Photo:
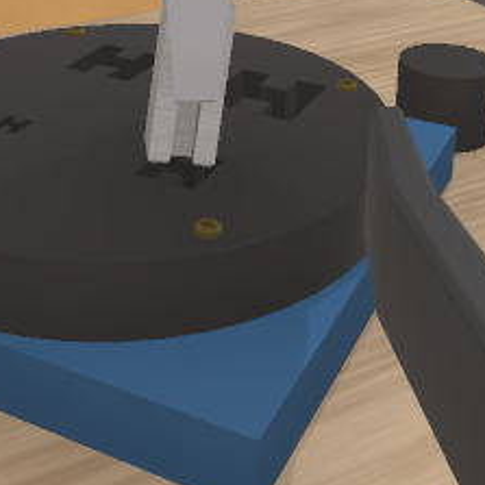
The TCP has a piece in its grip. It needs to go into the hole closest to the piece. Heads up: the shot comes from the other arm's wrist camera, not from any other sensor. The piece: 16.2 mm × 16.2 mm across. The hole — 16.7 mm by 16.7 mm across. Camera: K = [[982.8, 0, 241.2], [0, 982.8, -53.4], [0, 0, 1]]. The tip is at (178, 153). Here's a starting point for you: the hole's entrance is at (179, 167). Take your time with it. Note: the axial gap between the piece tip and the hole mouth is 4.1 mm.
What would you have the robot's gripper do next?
Tilt the piece's rear end 7° left and 7° towards the camera, pivoting on its tip. Twist it 34° clockwise, as seen from its rear end. Move the piece 1 mm away from the camera. Then guide it straight in.
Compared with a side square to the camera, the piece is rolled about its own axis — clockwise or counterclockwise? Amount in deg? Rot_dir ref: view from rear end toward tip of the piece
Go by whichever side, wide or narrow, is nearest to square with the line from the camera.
Counterclockwise, 8°
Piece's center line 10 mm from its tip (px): (183, 114)
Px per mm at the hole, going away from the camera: 1.9
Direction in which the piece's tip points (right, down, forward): [-0.14, 0.98, 0.12]
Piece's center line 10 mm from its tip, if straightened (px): (178, 116)
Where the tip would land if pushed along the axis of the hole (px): (177, 168)
